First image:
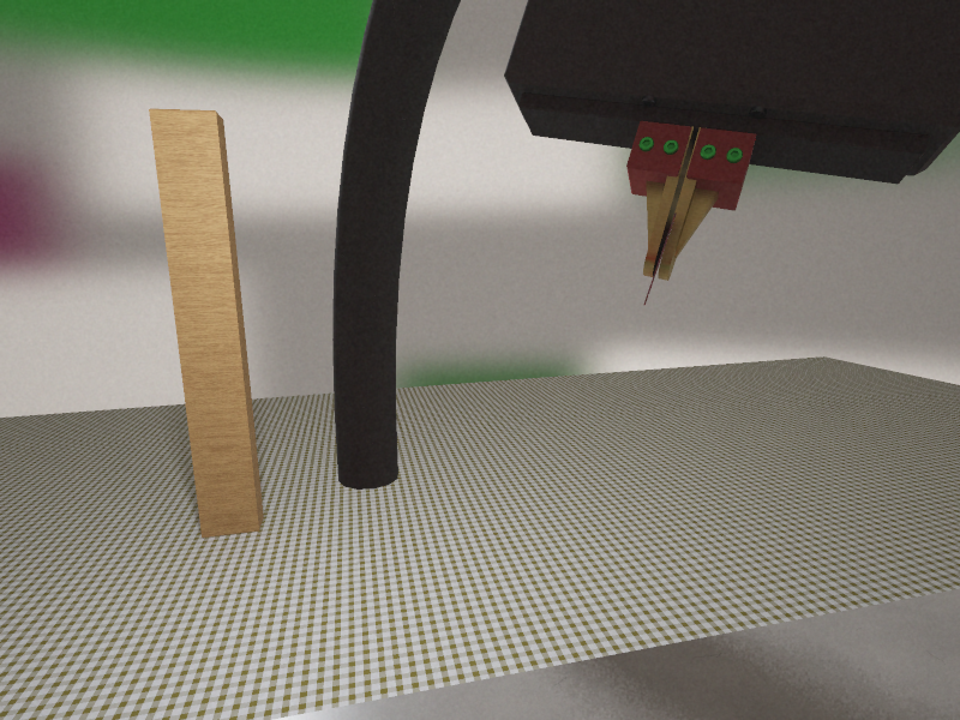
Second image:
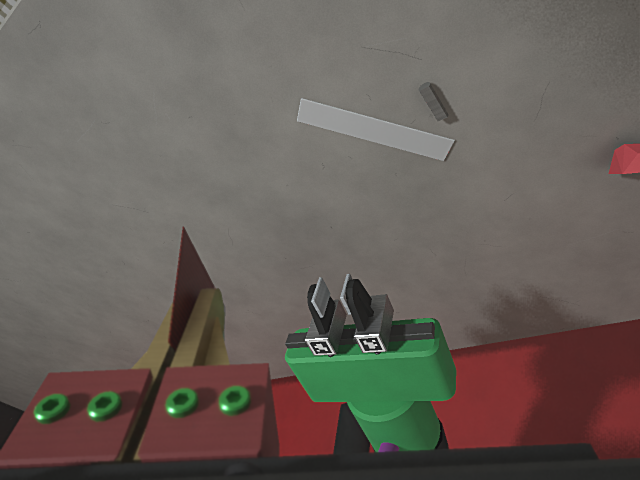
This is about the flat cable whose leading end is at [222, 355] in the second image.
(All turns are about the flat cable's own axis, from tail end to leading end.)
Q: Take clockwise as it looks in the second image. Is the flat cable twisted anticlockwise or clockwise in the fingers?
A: anticlockwise
